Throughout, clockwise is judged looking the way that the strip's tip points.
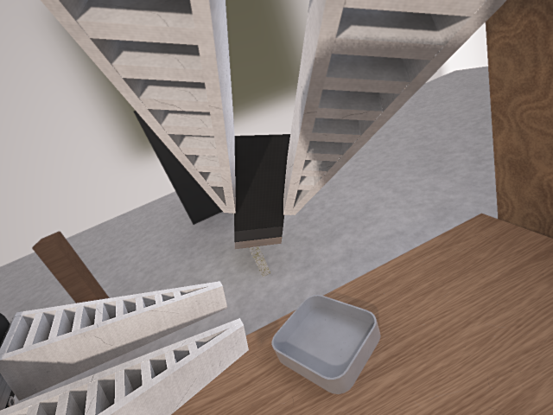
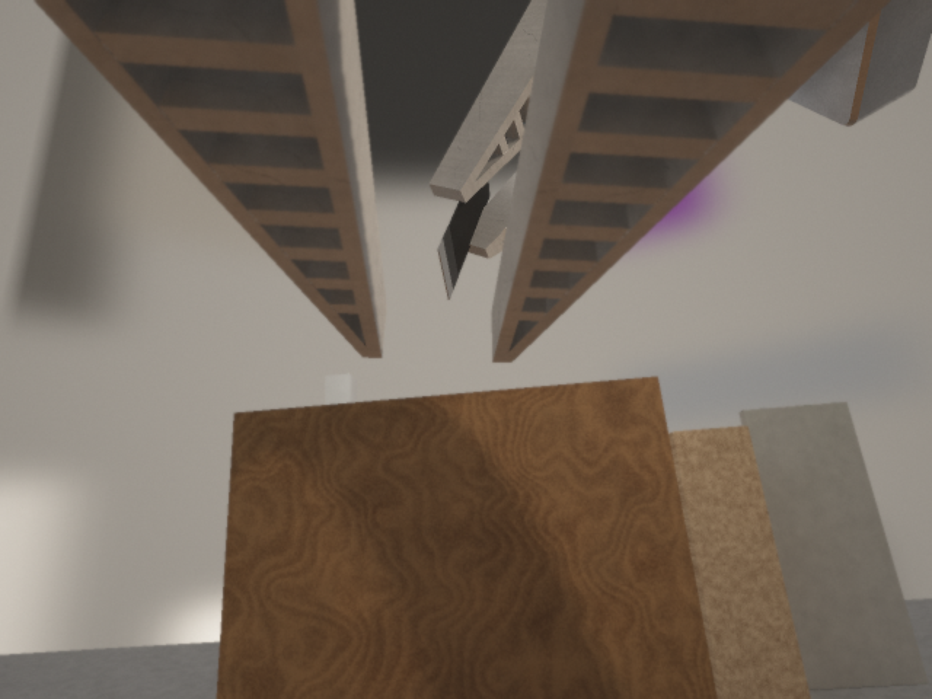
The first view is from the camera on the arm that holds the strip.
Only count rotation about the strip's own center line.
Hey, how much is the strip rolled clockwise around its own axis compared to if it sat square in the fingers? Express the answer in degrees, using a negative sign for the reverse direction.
-13
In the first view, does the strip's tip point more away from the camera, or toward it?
Away
